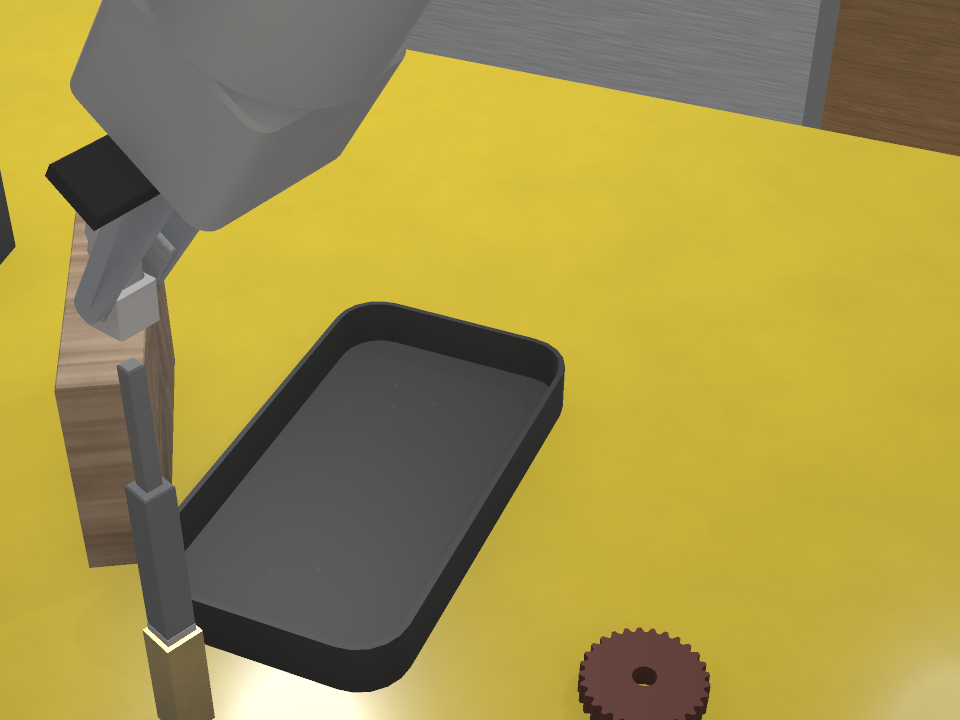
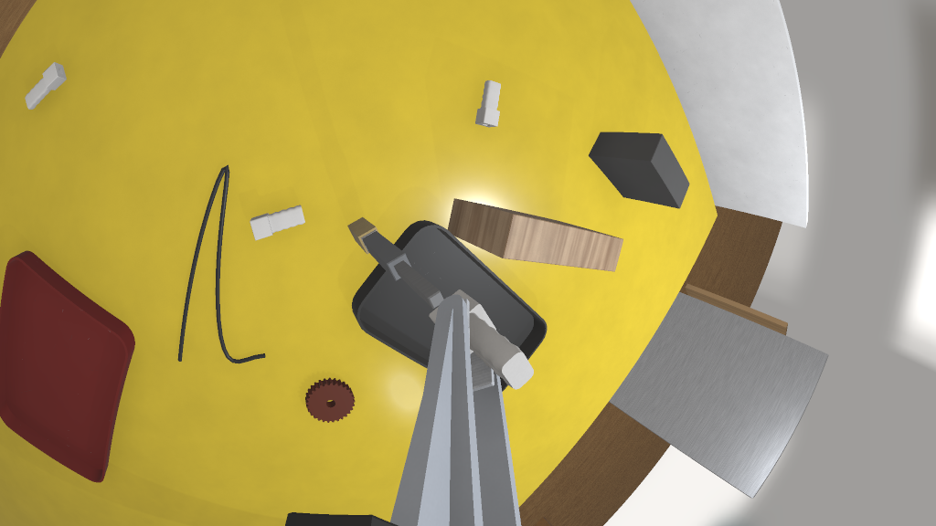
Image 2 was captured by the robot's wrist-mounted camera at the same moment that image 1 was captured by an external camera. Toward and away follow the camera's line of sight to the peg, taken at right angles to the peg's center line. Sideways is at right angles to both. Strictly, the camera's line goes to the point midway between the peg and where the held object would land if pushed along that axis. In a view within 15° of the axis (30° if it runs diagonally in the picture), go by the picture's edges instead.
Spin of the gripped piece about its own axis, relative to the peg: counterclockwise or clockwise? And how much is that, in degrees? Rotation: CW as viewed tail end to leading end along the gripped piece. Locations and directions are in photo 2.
Counterclockwise, 9°
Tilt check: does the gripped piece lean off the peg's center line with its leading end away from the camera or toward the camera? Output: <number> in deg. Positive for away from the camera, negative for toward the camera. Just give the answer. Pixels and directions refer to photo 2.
-2
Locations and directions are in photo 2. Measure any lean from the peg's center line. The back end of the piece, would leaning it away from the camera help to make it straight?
No
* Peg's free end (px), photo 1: [130, 364]
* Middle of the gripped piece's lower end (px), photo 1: [123, 321]
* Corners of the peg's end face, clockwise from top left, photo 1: [118, 364], [132, 357], [141, 364], [128, 371]
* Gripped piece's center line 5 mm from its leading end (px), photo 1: [121, 308]
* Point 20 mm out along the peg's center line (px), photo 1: [122, 312]
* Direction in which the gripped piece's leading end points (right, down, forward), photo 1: [-0.03, 0.81, 0.58]
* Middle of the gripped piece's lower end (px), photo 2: [453, 314]
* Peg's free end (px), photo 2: [436, 300]
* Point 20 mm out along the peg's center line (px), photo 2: [457, 318]
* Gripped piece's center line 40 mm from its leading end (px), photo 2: [512, 366]
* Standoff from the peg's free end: 16.7 mm
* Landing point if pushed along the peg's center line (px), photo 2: [436, 300]
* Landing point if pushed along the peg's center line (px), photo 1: [130, 364]
